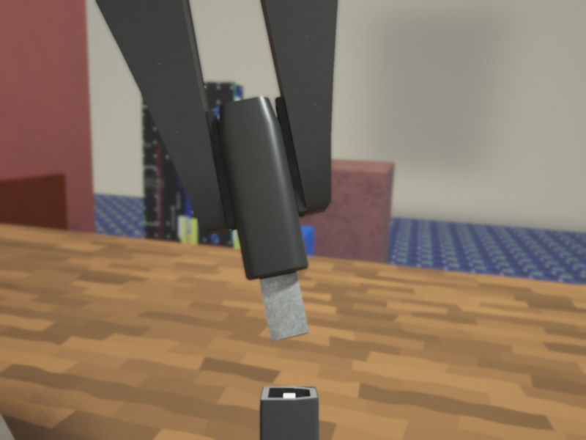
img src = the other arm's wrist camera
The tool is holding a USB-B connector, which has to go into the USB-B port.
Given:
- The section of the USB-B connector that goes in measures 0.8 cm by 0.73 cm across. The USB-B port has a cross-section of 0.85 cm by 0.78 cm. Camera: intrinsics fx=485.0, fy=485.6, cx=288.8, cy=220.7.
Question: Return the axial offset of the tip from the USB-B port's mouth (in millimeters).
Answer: 10 mm
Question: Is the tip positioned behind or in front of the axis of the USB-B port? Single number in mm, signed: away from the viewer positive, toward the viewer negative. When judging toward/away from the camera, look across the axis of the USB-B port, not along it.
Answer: +3
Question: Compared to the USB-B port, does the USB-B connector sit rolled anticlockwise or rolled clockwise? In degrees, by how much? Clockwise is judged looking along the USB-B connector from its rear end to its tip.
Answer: 0°
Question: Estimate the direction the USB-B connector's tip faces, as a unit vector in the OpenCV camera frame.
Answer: [0.20, 0.97, -0.11]
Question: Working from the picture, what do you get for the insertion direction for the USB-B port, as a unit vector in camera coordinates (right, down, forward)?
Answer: [0.00, 0.99, -0.12]
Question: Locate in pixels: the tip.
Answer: [290, 335]
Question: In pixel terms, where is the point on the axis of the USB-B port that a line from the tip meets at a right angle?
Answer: [289, 337]
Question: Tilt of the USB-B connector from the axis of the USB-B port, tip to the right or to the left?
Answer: right
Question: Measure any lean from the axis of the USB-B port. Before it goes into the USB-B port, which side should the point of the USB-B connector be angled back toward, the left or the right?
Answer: It should be angled back toward the left.
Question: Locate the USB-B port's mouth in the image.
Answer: [289, 392]
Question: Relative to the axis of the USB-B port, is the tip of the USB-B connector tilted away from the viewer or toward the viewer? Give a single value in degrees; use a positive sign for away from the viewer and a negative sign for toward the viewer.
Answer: +1
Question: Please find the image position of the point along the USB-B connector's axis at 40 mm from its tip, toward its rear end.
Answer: [251, 139]
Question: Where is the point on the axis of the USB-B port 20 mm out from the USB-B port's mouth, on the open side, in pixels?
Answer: [289, 284]
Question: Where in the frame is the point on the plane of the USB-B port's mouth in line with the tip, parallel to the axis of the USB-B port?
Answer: [290, 389]
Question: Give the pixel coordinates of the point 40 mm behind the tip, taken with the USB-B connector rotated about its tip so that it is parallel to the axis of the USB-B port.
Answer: [290, 136]
